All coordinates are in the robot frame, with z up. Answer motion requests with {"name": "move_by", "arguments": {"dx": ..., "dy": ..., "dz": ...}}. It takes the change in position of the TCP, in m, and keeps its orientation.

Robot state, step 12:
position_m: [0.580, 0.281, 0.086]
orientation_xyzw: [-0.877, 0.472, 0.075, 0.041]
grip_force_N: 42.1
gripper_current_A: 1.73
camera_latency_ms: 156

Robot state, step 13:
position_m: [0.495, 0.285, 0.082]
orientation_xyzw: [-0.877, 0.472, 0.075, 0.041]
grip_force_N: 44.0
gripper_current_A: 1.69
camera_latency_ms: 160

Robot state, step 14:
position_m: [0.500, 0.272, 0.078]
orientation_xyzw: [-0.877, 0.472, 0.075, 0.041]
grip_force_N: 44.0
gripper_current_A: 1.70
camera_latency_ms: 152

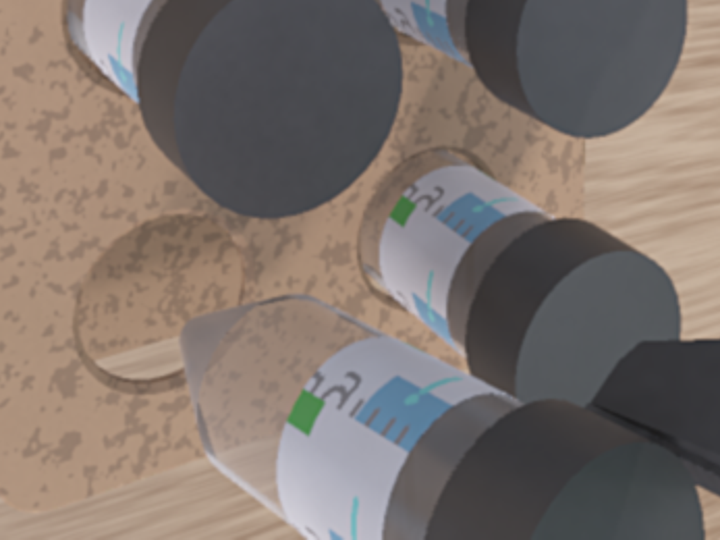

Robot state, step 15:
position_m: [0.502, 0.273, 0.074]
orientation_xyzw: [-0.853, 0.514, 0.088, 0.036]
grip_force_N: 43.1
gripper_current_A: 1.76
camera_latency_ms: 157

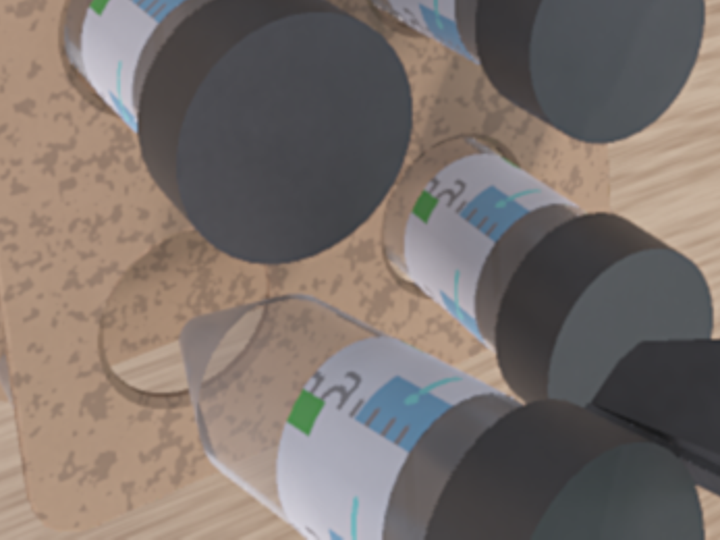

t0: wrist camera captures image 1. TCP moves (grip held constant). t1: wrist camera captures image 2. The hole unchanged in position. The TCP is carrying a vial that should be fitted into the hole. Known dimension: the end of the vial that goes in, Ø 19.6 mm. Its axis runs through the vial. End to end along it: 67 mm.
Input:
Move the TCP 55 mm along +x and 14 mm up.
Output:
{"name": "move_by", "arguments": {"dx": 0.055, "dy": 0.000, "dz": 0.014}}
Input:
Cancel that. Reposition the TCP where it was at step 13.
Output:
{"name": "move_by", "arguments": {"dx": -0.007, "dy": 0.012, "dz": 0.008}}
